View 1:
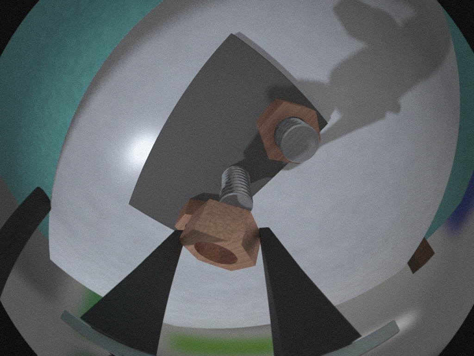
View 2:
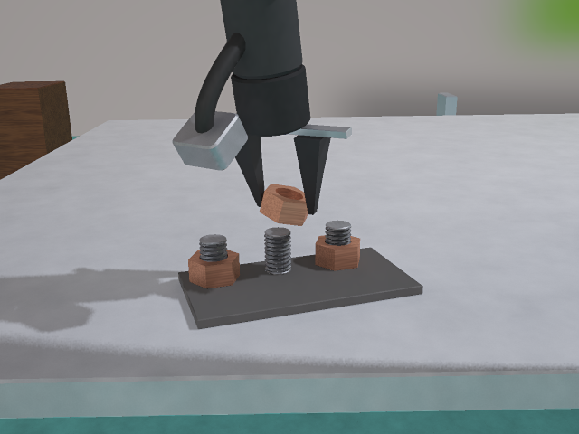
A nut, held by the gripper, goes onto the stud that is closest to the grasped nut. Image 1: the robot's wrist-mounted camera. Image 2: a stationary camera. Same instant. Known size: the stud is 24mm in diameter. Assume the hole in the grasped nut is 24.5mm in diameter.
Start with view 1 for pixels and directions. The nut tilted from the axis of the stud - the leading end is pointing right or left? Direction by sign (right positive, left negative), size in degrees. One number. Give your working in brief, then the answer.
Leading end at (226, 225)
20 mm back along its center line: (215, 253)
If it were straight, that would be at (225, 253)
The difference has a component of 9.8 px left
At about 1.9 px/mm, that's 9.8 / 1.9 = 5.2 mm
Its rear end leans asin(5.2 / 20) = 15° that way, so its leading end points right
So: +15
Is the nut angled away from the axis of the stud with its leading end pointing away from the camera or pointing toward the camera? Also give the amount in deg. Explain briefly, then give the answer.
Leading end at (226, 225)
20 mm back along its center line: (215, 253)
If it were straight, that would be at (225, 253)
The difference has a component of 1.9 px away from the camera
At about 0.96 px/mm, that's 1.9 / 0.96 = 2.0 mm
Its rear end leans asin(2.0 / 20) = 6° that way, so its leading end points toward the camera
So: toward, 6°
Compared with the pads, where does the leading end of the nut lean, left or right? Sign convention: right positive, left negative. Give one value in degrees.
+15
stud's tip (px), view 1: (235, 207)
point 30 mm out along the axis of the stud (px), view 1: (236, 244)
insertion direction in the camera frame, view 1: [-0.01, -0.55, 0.84]
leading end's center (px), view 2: (283, 215)
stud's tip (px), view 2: (277, 231)
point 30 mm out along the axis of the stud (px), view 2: (276, 197)
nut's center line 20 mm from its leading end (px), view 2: (289, 194)
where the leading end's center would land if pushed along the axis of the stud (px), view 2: (283, 231)
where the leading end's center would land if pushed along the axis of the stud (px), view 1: (227, 208)
